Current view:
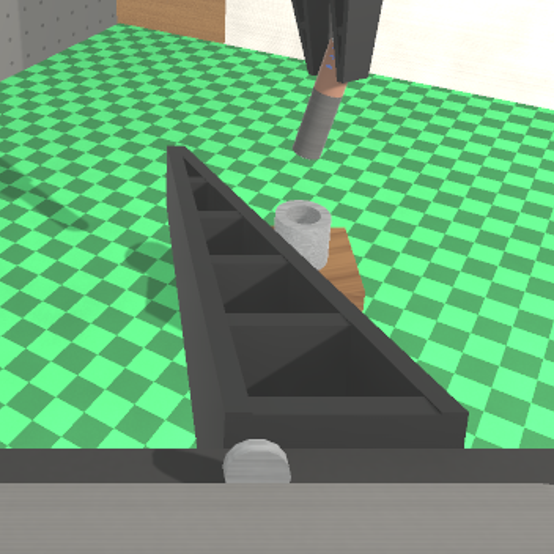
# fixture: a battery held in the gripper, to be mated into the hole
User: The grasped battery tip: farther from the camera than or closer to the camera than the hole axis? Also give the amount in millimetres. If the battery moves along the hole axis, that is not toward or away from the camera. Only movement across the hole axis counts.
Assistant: 4.1 mm closer
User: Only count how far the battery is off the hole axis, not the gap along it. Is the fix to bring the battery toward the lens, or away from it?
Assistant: Away from the lens, 4.1 mm.
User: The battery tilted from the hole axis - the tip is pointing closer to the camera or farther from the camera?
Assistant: Closer
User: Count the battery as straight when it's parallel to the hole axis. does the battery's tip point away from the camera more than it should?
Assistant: no
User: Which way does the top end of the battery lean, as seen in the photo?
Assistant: Right
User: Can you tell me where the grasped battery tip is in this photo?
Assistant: [305, 153]
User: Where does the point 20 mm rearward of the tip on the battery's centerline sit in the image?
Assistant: [323, 104]
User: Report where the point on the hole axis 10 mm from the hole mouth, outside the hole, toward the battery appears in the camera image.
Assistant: [304, 192]
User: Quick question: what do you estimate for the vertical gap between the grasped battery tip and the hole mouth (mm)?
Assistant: 28.9
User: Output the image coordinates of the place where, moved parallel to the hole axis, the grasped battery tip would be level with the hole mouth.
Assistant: [300, 220]
